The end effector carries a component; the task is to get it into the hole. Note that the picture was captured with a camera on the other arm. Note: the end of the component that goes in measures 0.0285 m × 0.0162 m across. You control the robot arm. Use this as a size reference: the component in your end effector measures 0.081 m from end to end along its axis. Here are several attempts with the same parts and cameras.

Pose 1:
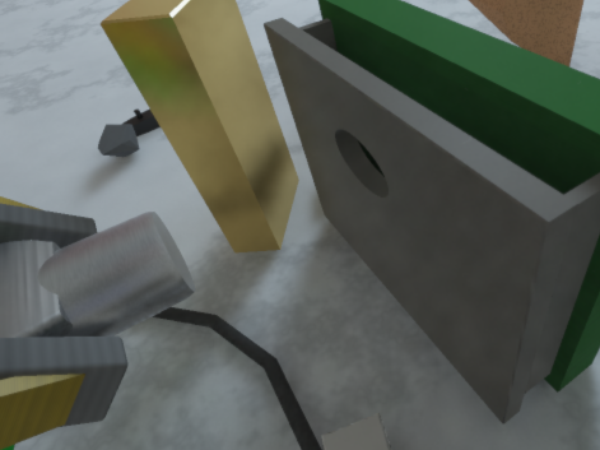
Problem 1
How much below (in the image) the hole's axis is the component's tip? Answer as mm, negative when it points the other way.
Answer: 0
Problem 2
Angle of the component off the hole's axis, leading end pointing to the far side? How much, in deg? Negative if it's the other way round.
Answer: 0
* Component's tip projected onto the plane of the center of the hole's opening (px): x=360, y=162
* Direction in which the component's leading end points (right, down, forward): [0.82, -0.47, 0.34]

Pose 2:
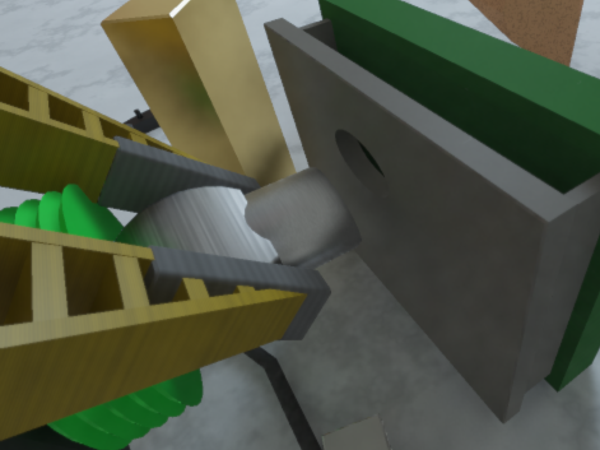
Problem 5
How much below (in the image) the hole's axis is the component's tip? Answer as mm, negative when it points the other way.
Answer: 7
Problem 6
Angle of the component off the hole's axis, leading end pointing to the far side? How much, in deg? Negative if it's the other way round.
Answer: -1
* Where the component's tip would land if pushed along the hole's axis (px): x=370, y=187
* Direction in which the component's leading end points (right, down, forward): [0.83, -0.45, 0.33]
